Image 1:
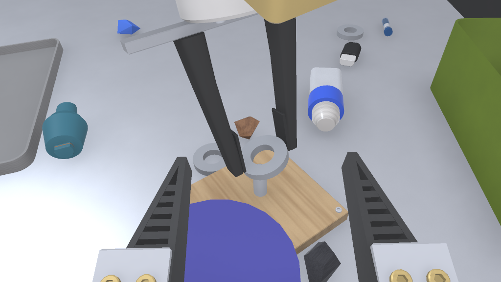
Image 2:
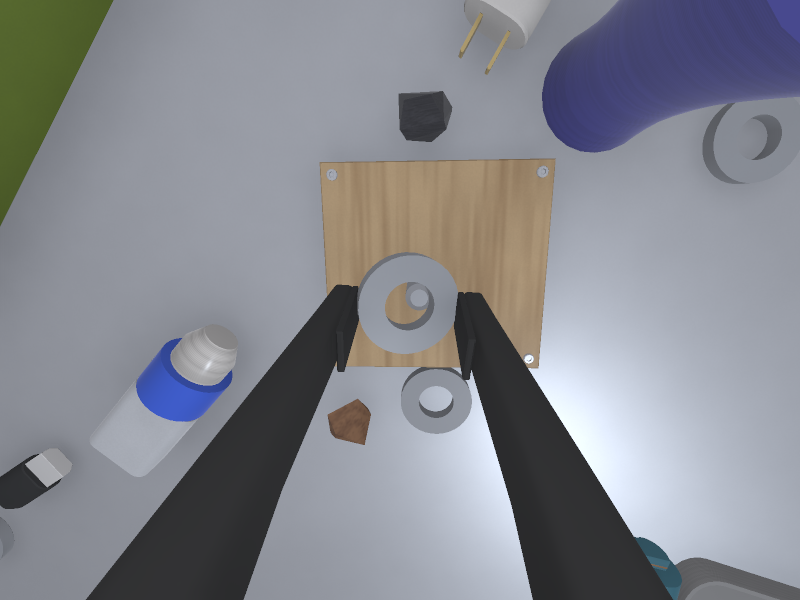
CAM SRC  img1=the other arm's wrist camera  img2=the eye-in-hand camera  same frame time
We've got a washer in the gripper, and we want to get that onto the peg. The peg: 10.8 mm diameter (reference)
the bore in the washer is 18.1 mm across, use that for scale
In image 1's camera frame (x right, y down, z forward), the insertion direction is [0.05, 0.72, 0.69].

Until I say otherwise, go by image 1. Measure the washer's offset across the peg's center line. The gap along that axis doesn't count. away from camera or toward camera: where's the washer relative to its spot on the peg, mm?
away from camera, 2.9 mm
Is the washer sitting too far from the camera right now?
Yes
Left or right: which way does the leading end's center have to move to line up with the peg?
left
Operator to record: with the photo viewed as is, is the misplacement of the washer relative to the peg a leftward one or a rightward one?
Rightward
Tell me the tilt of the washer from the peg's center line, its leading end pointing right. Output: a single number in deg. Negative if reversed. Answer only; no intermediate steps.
15.0
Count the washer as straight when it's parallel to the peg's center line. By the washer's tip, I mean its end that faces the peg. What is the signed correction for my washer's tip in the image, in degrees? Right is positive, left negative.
-15.0°
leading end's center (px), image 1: (264, 159)
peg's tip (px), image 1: (259, 167)
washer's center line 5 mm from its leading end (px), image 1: (262, 155)
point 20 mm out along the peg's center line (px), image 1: (258, 148)
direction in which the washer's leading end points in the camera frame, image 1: [0.30, 0.63, 0.71]
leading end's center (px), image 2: (405, 301)
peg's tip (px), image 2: (419, 298)
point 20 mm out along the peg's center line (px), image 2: (419, 311)
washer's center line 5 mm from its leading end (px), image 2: (408, 305)
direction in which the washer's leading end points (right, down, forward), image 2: [-0.22, -0.29, 0.93]
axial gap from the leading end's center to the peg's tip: 5.0 mm
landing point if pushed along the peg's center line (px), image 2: (406, 298)
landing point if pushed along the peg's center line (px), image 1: (264, 164)
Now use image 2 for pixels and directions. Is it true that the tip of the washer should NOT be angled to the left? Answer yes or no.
yes
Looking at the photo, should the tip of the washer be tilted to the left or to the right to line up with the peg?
To the right.
